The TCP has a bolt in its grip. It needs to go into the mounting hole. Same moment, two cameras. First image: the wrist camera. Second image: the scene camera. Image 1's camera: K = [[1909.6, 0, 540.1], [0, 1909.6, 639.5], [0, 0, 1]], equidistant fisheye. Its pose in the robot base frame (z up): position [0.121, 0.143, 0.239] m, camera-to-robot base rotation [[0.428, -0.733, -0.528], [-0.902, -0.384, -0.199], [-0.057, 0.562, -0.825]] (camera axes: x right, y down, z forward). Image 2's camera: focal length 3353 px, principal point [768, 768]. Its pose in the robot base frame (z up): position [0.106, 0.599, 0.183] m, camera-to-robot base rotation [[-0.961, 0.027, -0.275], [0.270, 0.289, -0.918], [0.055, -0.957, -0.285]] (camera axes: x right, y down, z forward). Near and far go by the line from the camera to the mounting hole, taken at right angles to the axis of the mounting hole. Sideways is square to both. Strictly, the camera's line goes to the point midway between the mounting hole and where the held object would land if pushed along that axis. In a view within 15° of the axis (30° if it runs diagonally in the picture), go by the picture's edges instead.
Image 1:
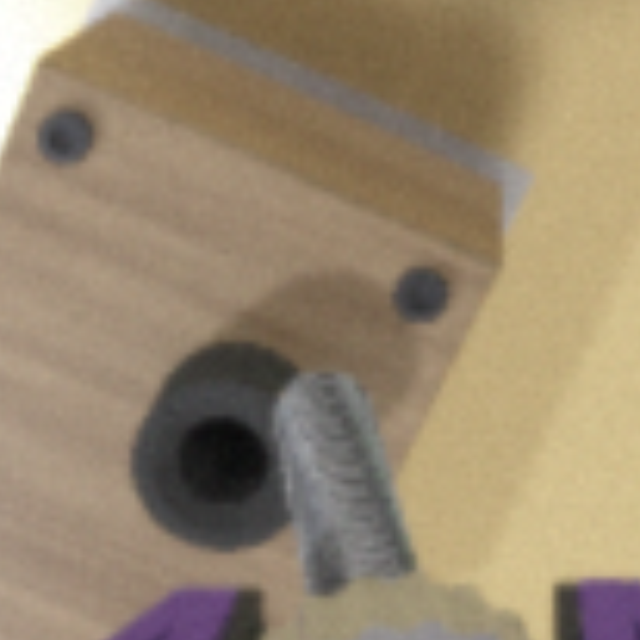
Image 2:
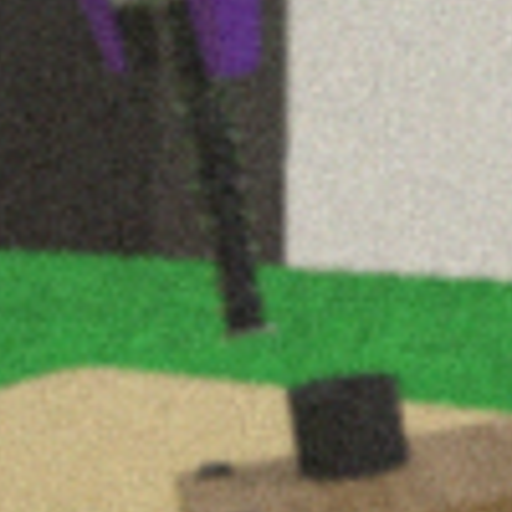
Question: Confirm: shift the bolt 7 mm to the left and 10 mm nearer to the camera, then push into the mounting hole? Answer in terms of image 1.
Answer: No. That move goes the wrong way. Tilt the bolt's tail end 11° to the left, pivoting on its tip. Shift the bolt 7 mm to the left and 10 mm further from the camera. Then slide it straight in.
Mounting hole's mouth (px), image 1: [220, 468]
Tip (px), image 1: [323, 413]
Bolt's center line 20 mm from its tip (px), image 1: [348, 520]
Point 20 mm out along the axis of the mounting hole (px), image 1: [184, 558]
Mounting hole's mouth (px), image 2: [341, 385]
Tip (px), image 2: [248, 335]
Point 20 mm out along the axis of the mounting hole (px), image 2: [319, 242]
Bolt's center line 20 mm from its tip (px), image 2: [220, 191]
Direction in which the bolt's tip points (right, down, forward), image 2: [0.17, 0.97, 0.15]
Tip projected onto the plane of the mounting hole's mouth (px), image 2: [257, 390]
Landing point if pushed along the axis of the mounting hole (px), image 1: [331, 383]
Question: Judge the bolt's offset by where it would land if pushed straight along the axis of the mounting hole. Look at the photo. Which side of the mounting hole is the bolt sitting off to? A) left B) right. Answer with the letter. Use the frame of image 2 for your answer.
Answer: A
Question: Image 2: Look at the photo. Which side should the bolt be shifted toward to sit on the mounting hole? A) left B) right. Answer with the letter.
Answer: B
